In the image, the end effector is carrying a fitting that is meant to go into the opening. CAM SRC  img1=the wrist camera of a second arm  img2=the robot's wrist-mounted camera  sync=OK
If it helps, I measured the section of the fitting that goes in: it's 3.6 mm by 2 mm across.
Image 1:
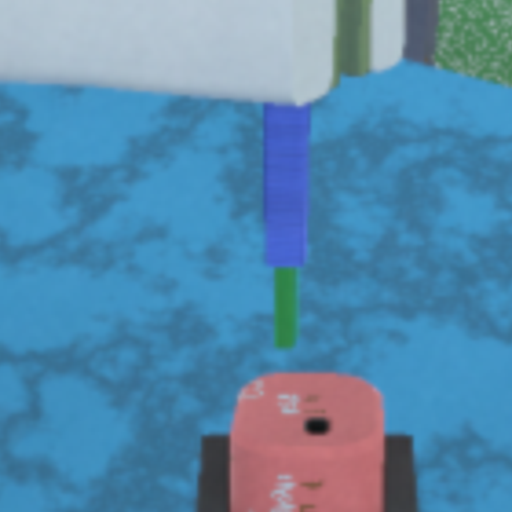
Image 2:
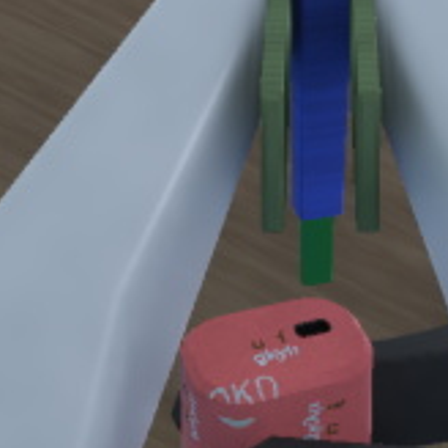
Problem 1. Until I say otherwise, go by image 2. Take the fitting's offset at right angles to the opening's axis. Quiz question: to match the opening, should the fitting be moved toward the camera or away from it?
Away from it

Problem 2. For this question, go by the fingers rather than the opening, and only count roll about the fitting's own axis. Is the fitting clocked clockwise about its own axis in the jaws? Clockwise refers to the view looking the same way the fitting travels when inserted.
no

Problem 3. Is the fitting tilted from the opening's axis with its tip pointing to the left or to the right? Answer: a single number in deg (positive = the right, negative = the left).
-1

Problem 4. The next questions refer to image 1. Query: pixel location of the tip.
(285, 342)

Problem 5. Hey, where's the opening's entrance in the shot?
(317, 425)

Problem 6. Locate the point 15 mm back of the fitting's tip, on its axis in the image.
(286, 194)

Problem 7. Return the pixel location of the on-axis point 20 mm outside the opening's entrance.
(320, 232)

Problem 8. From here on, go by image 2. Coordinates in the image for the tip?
(315, 279)

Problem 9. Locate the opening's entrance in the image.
(312, 328)

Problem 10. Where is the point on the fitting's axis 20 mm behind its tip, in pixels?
(319, 111)

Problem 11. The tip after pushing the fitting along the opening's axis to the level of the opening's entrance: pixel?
(314, 347)

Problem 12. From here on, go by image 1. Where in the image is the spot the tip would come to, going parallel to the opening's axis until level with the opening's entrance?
(285, 421)
